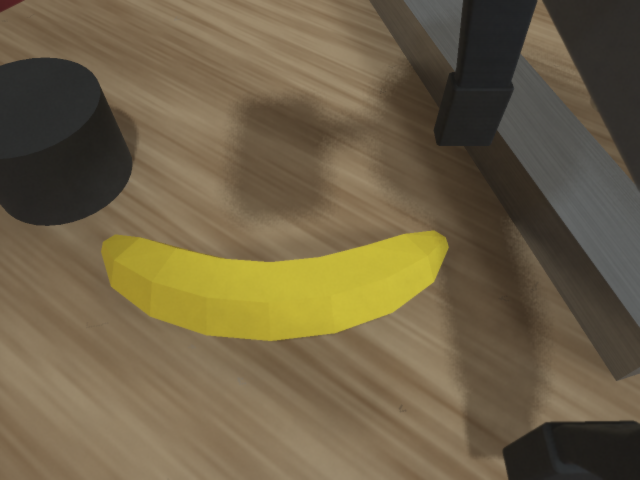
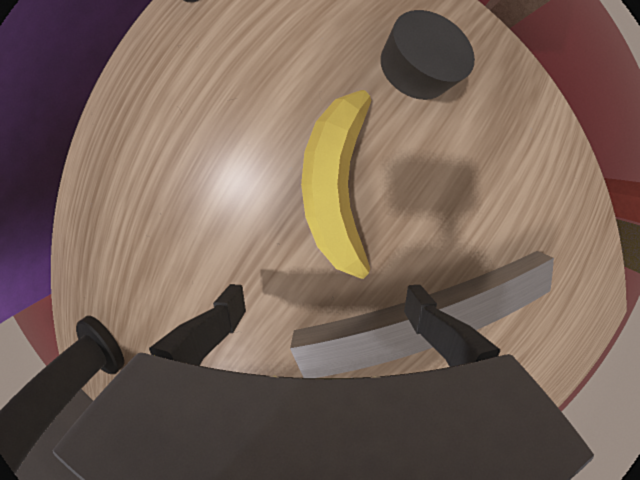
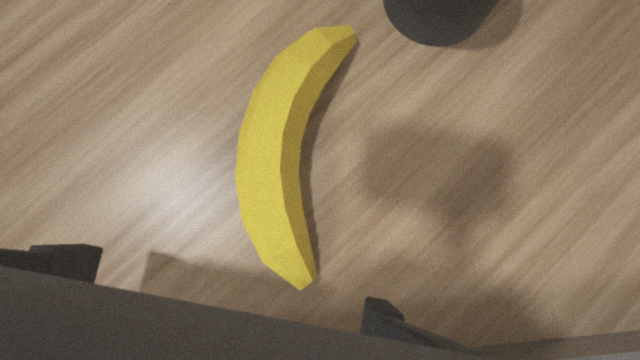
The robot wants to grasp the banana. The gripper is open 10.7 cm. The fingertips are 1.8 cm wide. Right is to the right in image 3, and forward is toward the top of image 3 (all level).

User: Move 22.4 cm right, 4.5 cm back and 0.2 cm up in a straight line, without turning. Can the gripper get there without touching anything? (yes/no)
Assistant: yes
